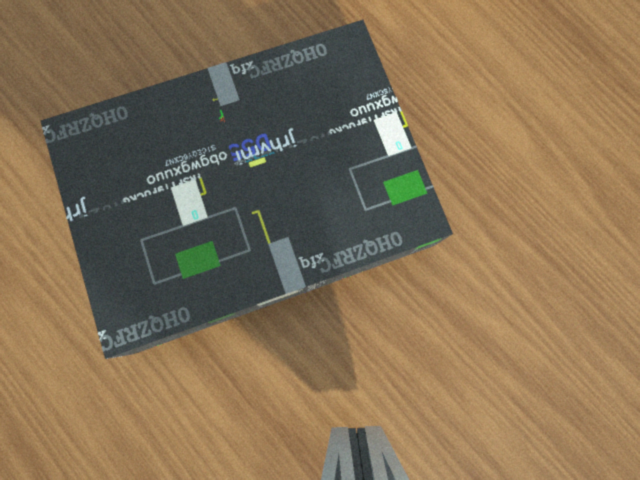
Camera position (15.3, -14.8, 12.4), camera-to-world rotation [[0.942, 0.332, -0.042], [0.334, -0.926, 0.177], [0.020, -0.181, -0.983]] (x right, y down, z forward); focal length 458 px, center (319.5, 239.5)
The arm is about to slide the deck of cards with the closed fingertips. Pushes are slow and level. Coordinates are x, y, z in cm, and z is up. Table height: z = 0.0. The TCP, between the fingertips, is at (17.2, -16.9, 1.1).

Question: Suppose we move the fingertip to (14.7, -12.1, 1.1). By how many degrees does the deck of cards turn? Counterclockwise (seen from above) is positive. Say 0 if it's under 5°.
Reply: 16
